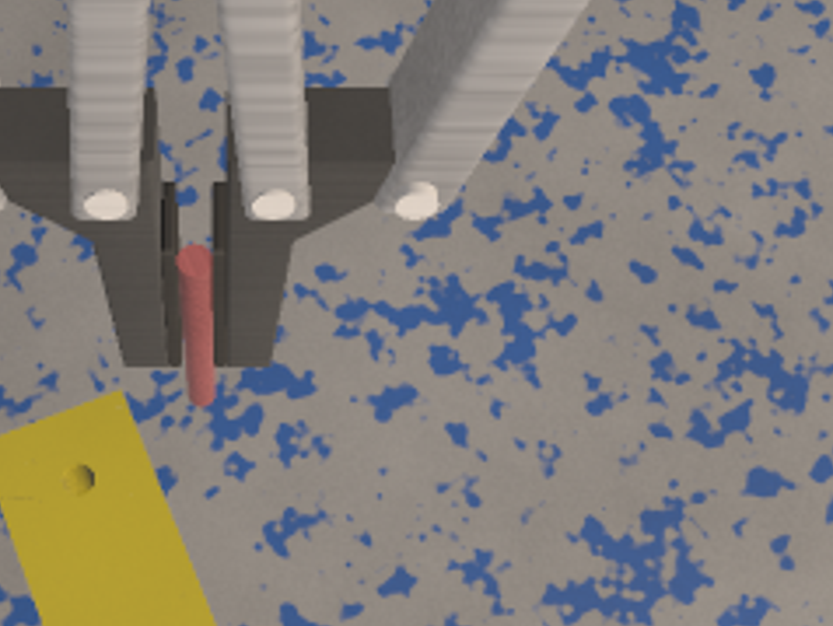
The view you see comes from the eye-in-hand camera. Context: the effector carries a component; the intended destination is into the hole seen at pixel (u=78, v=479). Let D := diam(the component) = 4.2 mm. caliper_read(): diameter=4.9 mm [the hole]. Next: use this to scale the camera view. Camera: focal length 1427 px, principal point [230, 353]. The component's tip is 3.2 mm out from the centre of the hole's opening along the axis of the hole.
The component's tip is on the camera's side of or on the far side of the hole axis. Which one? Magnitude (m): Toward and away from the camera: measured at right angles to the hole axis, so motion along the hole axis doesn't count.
Far side, 0.008 m

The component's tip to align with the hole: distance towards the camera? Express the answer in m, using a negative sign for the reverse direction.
+0.008

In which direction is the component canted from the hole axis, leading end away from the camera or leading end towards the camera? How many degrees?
Towards, 0.3°

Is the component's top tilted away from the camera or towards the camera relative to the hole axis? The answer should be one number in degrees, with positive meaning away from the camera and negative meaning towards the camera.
+0.3

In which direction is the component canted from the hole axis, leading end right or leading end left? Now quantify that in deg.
Left, 0.2°

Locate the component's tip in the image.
[201, 393]

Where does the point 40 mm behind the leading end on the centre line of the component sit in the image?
[195, 286]

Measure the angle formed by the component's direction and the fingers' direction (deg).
11.6°

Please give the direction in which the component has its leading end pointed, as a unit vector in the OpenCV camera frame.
[0.00, 0.35, 0.94]

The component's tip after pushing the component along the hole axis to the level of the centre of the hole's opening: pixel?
[201, 400]

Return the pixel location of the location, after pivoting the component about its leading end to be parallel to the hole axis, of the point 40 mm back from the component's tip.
[195, 288]
